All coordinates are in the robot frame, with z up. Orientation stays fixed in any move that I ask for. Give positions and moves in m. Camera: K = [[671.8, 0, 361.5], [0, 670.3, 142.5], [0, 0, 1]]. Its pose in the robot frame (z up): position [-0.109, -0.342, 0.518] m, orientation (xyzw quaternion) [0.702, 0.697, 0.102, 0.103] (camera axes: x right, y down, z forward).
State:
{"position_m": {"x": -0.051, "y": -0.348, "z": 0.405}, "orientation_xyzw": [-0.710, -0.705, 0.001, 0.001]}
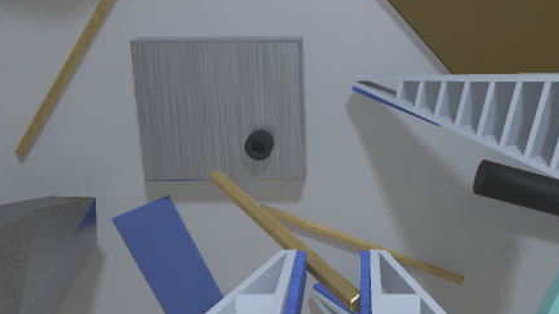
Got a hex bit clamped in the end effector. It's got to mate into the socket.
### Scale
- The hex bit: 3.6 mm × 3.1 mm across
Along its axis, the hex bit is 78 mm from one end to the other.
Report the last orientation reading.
[-0.710, -0.705, 0.001, 0.001]
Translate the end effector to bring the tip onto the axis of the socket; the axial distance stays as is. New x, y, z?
{"x": -0.047, "y": -0.343, "z": 0.405}
